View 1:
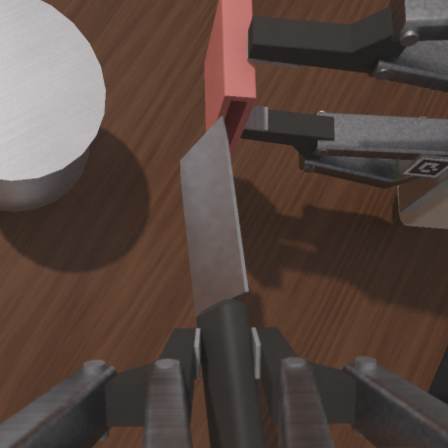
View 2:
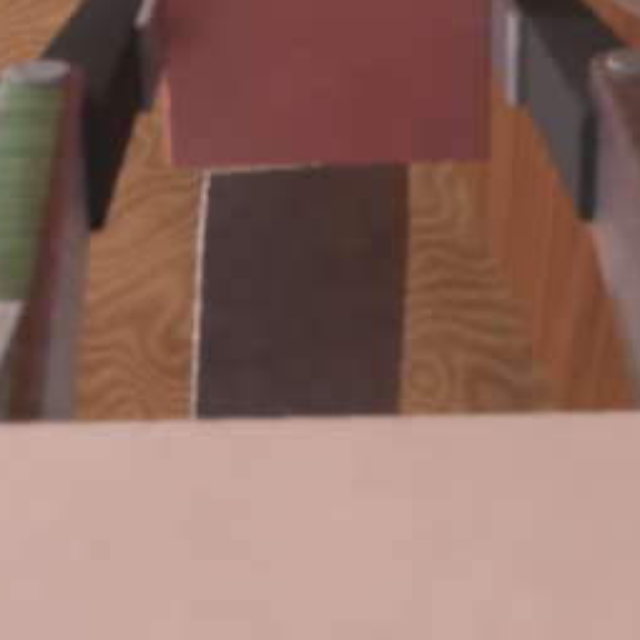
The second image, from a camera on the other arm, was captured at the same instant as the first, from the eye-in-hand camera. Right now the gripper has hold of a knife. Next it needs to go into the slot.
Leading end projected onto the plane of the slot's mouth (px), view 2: (309, 121)
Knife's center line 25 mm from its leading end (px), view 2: (300, 361)
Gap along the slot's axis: 6 mm
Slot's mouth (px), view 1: (229, 128)
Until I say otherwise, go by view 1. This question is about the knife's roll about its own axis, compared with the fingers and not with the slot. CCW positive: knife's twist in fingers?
-30.5°
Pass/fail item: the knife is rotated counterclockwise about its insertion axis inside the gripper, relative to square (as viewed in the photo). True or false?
False
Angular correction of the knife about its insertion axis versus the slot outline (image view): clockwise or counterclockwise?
counterclockwise
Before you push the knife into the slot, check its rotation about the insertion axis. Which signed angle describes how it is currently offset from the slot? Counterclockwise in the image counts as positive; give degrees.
-21.3°
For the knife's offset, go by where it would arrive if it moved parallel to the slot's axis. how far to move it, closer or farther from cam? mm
farther, 4 mm
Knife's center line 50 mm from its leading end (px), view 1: (218, 294)
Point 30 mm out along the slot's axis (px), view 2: (331, 391)
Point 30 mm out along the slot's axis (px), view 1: (232, 217)
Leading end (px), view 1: (200, 139)
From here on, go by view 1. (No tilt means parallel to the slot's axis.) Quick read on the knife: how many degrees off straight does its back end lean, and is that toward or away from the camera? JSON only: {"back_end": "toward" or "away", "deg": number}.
{"back_end": "toward", "deg": 2.9}
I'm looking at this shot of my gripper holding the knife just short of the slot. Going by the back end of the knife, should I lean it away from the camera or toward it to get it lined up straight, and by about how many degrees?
Away from the camera, 2.9°
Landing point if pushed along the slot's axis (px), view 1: (199, 123)
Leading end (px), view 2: (310, 165)
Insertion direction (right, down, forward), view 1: [-0.03, -0.98, 0.21]
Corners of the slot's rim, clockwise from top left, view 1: (231, 100), (247, 101), (227, 152), (213, 151)
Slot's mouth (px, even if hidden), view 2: (327, 149)
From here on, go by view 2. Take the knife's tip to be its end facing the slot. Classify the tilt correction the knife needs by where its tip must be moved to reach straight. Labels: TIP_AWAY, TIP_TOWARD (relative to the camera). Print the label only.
TIP_TOWARD
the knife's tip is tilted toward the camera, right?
no
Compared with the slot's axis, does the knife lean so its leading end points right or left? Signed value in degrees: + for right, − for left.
3.7
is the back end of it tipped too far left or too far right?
left
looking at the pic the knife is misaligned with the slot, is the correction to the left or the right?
to the right
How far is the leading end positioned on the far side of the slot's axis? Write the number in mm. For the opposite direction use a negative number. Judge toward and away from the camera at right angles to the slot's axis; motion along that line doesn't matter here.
10
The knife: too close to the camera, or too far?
Too far
